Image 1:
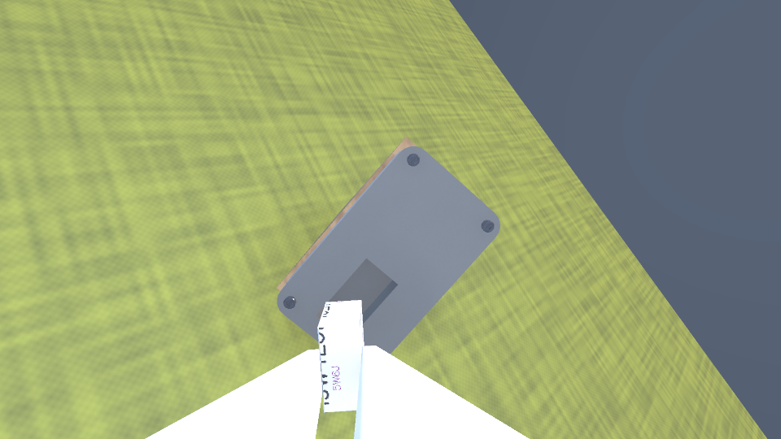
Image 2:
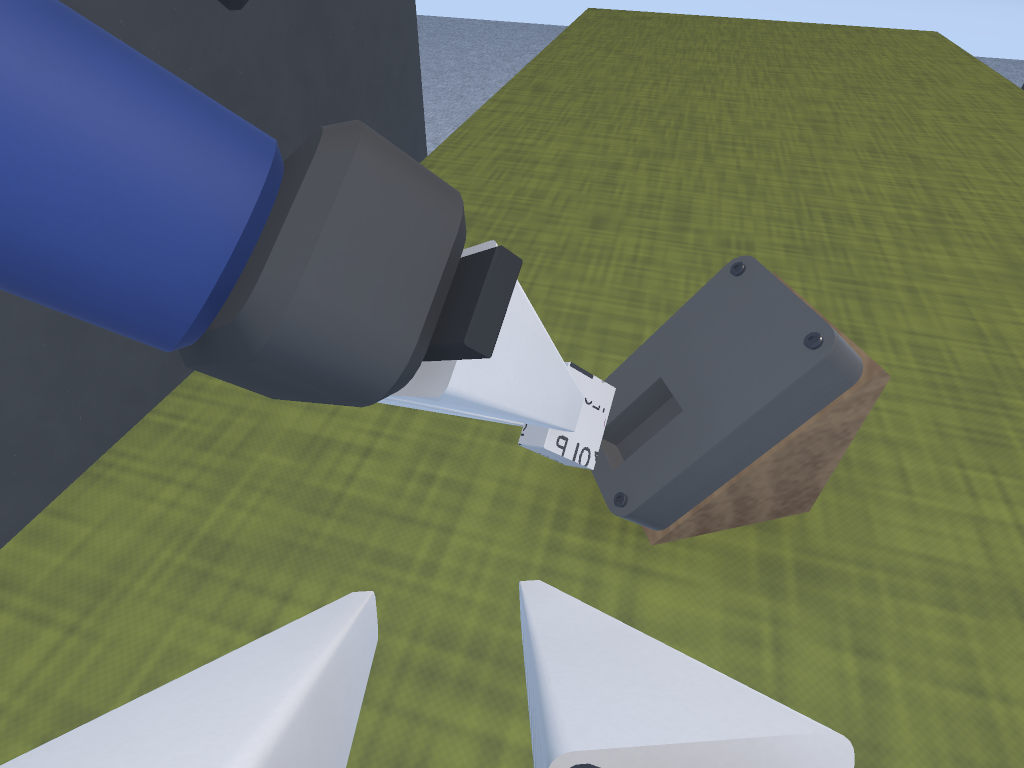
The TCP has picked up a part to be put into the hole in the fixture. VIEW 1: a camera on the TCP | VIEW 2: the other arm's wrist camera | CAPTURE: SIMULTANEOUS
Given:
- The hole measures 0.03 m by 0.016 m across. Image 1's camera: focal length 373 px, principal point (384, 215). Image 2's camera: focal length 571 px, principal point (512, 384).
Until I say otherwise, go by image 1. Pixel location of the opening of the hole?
(356, 300)
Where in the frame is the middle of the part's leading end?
(346, 337)
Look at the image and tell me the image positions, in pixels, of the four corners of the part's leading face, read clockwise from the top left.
(326, 301), (361, 299), (365, 371), (331, 373)
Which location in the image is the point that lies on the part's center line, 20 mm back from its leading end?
(341, 367)
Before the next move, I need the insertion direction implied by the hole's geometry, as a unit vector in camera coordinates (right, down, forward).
[-0.04, -0.12, 0.99]
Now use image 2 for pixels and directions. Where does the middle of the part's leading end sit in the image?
(591, 427)
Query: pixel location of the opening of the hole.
(636, 423)
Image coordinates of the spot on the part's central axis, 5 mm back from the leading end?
(580, 422)
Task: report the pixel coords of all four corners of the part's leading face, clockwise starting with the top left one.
(588, 388), (616, 388), (594, 470), (566, 465)
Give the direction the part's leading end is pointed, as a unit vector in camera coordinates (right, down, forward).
[0.73, 0.37, 0.57]
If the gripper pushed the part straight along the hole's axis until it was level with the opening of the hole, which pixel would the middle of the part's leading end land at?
(622, 443)
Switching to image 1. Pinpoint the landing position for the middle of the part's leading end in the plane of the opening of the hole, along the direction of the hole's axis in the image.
(348, 318)
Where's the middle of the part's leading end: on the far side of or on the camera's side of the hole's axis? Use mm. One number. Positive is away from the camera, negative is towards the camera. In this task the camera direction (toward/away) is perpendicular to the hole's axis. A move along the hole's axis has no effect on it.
8
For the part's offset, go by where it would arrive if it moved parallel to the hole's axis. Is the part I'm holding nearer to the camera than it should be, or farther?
It's farther than it should be.
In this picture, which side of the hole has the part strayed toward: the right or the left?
It has strayed toward the left.
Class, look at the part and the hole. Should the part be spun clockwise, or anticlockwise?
clockwise
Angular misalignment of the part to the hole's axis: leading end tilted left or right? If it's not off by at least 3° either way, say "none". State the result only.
none
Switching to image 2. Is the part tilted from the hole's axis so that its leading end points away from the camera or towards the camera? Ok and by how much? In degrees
0.0°
